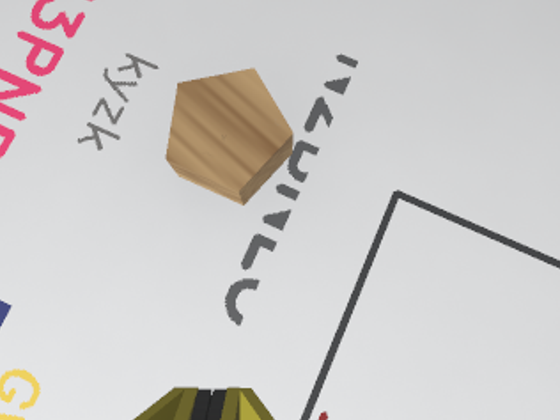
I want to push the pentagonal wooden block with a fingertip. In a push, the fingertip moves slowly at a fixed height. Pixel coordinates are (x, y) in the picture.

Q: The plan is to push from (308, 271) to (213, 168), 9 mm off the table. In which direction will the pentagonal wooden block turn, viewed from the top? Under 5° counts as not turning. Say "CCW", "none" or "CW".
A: CW
